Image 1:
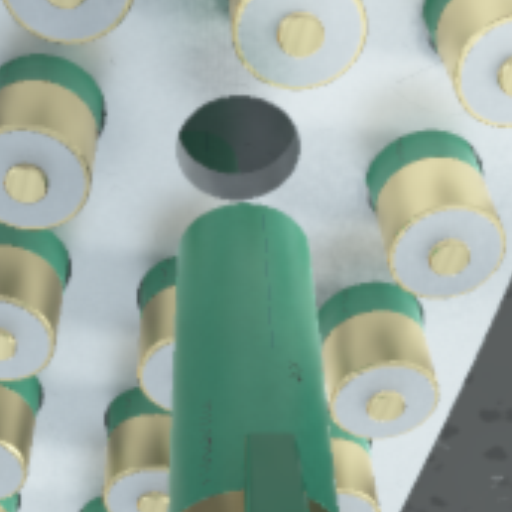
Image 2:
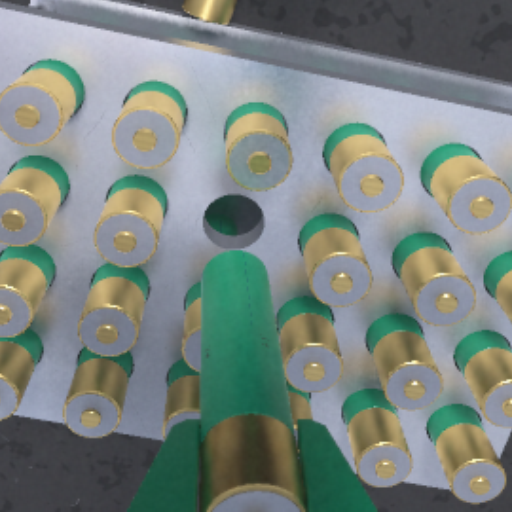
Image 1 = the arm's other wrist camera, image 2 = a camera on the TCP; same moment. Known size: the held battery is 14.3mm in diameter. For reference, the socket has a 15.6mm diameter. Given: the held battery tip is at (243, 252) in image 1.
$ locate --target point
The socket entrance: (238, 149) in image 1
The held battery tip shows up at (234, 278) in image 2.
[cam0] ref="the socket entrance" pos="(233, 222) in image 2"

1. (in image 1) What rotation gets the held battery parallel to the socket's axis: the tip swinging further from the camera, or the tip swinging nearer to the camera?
further
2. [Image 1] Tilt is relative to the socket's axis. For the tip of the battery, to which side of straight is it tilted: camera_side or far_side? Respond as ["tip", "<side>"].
["tip", "camera_side"]
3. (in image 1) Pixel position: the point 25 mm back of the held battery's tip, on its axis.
(249, 418)
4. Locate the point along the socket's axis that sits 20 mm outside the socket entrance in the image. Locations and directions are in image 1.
(244, 242)
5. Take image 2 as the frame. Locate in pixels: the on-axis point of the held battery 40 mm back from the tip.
(248, 455)
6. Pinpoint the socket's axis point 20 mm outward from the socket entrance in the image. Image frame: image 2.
(234, 271)
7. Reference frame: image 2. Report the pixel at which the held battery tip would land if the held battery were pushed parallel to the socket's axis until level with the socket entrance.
(233, 223)
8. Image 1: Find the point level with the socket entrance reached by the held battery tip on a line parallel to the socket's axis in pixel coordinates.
(236, 149)
